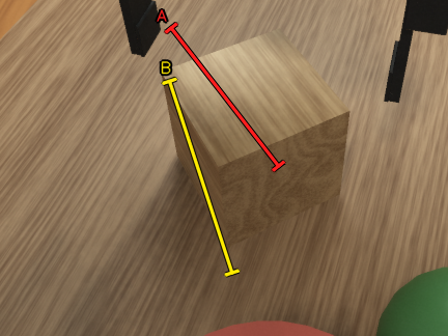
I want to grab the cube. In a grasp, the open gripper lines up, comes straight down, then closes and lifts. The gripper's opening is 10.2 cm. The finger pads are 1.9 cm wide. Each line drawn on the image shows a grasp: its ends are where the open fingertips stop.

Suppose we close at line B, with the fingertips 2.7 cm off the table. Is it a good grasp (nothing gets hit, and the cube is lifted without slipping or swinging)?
Yes.
